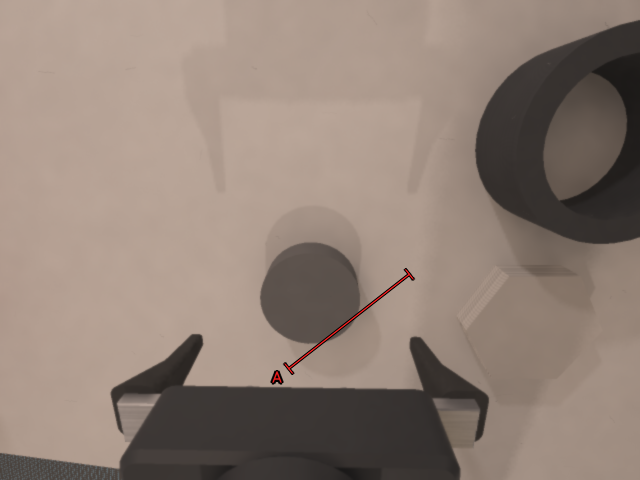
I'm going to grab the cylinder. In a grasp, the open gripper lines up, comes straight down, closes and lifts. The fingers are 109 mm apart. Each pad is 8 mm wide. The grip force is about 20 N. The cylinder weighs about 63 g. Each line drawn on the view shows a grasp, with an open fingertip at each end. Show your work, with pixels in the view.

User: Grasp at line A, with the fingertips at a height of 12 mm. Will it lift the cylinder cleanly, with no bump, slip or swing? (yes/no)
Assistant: Open fingertips: [288, 368] and [409, 274]
Way in: clear.
The fingers overlap it by 10 mm from their tips.
They meet a corner or a slope.
That's too steep for friction to hold.
Answer: no
